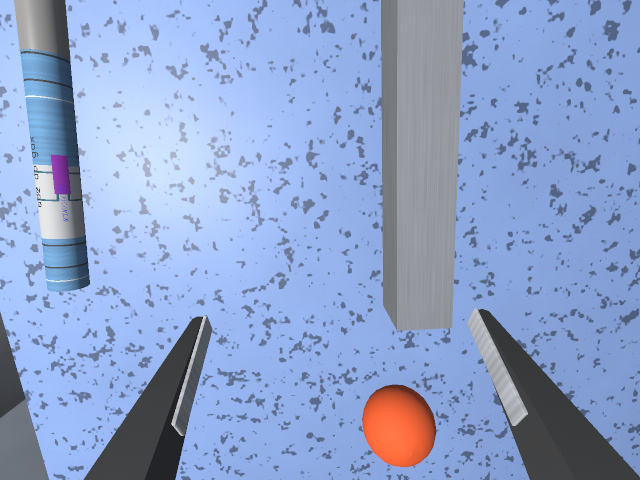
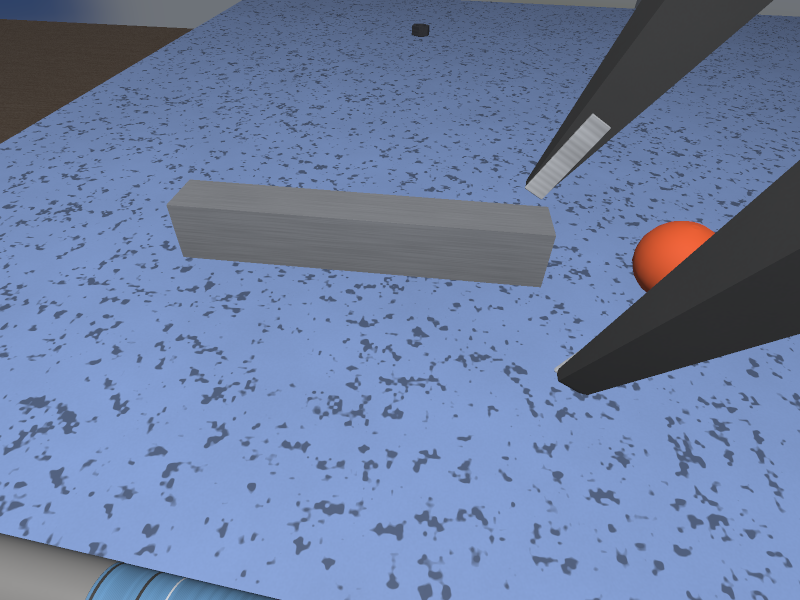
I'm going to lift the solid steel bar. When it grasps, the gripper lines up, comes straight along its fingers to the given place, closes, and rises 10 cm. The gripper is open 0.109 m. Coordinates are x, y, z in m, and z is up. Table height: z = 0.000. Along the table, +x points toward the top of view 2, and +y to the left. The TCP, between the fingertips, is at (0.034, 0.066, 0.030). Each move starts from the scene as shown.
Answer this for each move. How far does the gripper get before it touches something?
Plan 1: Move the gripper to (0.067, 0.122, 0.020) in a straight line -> All the way
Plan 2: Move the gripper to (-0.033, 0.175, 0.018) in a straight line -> About 0.012 m
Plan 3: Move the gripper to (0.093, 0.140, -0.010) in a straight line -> About 0.071 m
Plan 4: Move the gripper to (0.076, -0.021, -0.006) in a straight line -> About 0.081 m
